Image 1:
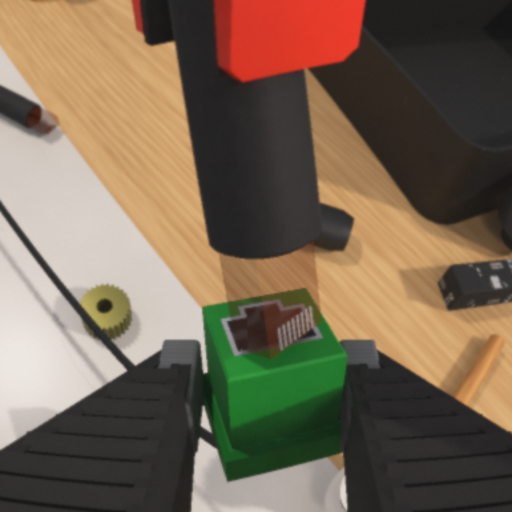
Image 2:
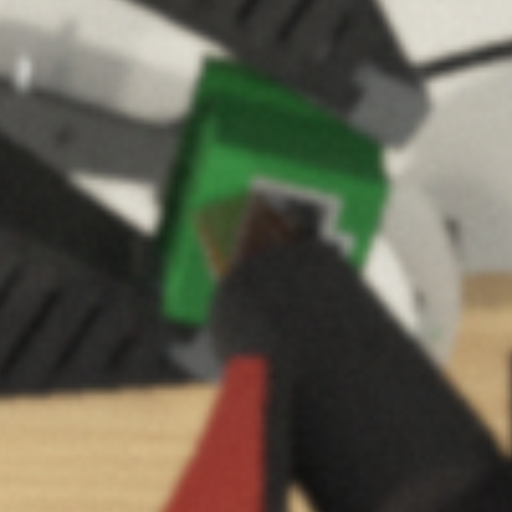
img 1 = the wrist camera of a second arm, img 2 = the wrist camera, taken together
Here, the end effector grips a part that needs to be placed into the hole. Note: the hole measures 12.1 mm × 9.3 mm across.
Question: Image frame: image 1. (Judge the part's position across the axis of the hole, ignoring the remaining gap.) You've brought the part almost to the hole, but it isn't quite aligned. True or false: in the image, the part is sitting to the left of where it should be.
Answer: False
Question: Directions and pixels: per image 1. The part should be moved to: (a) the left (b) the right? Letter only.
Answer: a
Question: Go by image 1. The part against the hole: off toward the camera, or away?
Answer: toward the camera
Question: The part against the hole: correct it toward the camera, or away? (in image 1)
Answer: away
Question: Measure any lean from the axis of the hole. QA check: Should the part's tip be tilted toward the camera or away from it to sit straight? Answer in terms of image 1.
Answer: The tip should be tilted 12° away from the camera.
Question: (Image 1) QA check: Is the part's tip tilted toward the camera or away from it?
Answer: The tip is tilted 12° toward the camera.
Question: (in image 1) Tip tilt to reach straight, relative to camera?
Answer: 12° away from the camera.
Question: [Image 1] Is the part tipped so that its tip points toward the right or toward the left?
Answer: Its tip points toward the right.
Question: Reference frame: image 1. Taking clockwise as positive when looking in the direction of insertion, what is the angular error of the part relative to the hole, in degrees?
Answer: -33°
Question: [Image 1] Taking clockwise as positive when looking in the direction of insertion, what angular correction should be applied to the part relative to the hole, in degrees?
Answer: 33°
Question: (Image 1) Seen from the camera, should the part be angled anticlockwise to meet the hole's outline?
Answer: No
